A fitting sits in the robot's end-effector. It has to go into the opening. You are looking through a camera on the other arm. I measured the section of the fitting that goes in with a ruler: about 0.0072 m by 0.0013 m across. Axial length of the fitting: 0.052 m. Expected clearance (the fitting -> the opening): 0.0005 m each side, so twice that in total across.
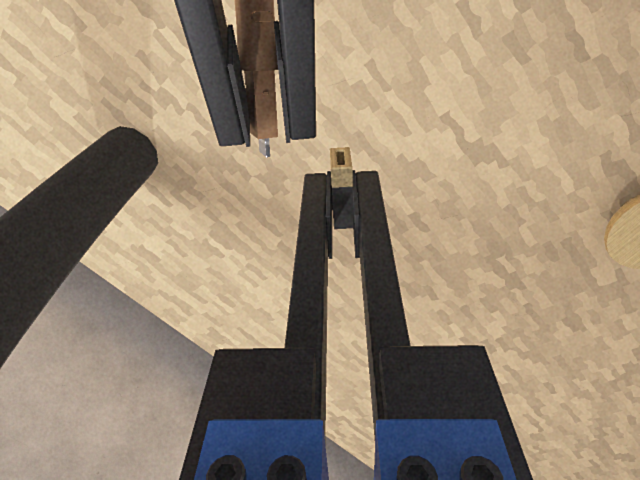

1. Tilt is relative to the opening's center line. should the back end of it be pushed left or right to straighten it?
left

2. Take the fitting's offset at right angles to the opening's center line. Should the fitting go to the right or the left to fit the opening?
It should go to the right.

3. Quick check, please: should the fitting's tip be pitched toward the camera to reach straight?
No

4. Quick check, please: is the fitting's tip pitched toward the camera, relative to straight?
Yes

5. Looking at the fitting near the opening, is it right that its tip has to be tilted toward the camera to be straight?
No
